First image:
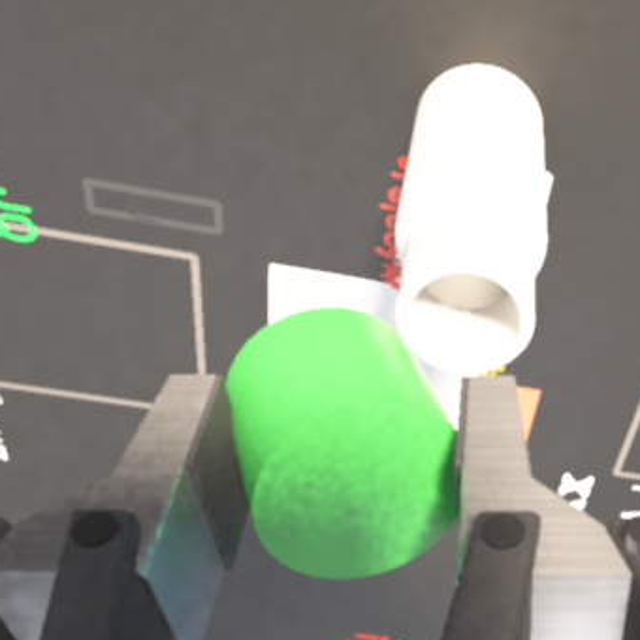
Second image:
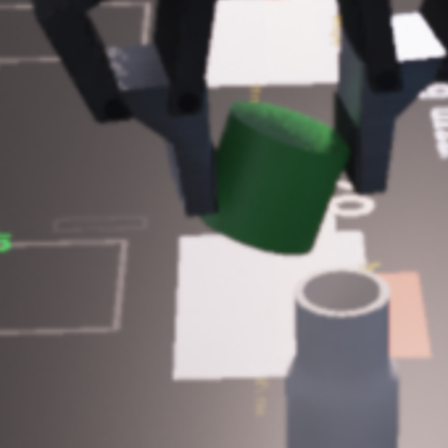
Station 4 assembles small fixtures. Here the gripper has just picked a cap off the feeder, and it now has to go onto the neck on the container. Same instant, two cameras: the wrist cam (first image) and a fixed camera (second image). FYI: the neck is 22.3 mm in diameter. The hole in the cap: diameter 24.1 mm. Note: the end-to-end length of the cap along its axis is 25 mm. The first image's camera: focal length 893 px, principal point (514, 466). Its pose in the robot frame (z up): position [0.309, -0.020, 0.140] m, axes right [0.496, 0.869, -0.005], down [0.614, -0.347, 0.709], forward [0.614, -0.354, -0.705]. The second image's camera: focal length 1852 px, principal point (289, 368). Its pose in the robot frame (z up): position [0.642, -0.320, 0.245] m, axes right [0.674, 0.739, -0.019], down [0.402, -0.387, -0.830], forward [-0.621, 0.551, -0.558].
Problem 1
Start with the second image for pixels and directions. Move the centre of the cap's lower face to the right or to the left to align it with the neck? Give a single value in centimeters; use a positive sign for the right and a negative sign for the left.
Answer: 1.9

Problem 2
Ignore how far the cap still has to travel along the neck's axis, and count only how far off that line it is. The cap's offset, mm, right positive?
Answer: -19 mm

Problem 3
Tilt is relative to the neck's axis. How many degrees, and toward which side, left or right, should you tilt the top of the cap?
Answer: 20 degrees, left

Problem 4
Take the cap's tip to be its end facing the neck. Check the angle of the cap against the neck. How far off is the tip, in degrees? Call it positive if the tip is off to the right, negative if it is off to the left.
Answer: -20°

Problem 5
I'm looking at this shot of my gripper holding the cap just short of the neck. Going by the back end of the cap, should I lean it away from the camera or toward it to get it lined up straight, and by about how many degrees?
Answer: Toward the camera, 11°

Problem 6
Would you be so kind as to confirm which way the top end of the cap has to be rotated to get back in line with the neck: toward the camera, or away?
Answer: Toward

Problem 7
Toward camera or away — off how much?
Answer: 3 mm toward the camera.

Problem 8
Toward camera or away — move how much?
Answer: 3 mm away from the camera.
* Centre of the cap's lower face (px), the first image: (324, 392)
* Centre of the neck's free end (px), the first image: (464, 320)
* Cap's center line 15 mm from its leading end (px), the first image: (348, 451)
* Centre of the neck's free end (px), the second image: (341, 290)
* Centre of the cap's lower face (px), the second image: (255, 229)
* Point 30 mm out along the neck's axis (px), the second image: (341, 175)
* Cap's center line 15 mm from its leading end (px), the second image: (276, 168)
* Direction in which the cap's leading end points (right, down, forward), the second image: [-0.32, 0.87, 0.37]
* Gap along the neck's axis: 1.9 cm
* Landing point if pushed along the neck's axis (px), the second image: (257, 300)
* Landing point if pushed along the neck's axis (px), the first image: (342, 316)

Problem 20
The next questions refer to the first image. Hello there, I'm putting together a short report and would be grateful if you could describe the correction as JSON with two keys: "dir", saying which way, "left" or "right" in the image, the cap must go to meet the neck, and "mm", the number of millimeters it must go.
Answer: {"dir": "right", "mm": 19}

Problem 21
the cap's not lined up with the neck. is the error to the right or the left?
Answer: to the left
